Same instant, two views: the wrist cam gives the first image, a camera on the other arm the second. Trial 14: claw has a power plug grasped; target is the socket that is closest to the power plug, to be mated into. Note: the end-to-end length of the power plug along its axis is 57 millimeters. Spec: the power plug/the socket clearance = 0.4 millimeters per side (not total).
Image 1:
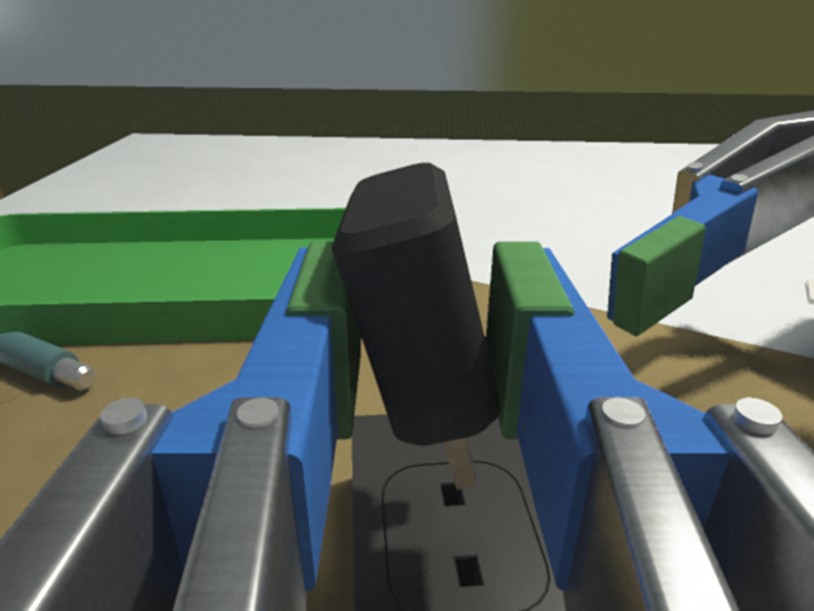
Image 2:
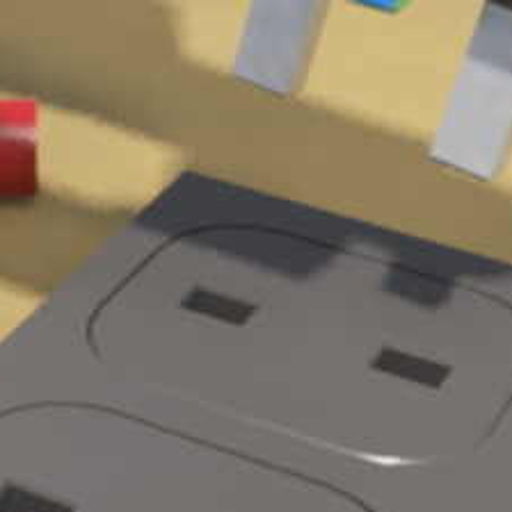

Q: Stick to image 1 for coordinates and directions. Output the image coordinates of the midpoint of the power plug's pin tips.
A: [461, 443]
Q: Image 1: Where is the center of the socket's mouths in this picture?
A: [459, 529]
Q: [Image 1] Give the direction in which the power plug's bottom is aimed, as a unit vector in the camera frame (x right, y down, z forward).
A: [0.26, 0.88, 0.40]
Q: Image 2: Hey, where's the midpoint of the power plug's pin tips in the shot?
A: [363, 126]
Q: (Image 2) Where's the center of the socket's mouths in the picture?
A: [313, 334]
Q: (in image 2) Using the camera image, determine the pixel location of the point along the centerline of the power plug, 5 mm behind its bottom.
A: [379, 77]
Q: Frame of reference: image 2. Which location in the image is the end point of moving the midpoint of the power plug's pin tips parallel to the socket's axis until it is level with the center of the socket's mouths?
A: [332, 337]
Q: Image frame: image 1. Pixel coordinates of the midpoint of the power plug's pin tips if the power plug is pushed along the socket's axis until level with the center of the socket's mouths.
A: [456, 522]
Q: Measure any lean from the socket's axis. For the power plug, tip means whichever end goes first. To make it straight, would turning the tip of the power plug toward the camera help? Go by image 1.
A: No
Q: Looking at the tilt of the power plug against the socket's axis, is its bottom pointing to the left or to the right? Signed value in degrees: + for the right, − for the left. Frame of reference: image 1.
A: 16
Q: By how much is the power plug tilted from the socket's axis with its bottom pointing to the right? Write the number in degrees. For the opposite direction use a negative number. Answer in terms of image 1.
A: 16
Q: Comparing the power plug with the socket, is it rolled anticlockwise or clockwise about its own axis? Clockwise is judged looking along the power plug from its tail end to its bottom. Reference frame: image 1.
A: Clockwise
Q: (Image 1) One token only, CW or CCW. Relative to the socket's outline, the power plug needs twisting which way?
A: CCW
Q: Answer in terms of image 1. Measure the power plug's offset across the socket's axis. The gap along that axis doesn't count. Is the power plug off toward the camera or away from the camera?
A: away from the camera
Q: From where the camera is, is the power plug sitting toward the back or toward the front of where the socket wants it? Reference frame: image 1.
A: back
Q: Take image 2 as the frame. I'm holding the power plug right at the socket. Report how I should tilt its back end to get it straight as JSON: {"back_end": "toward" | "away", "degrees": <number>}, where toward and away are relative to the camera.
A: {"back_end": "toward", "degrees": 12}
